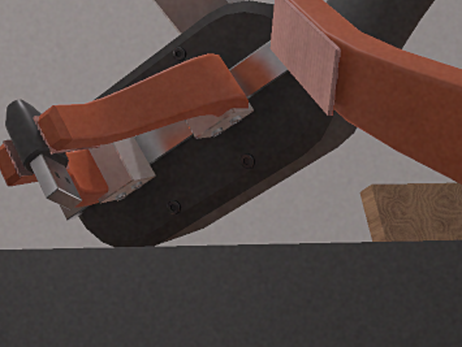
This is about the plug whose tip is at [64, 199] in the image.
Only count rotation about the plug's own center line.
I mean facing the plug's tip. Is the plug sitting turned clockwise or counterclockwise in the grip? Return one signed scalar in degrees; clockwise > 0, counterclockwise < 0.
11
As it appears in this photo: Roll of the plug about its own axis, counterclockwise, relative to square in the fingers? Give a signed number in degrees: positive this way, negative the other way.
-11
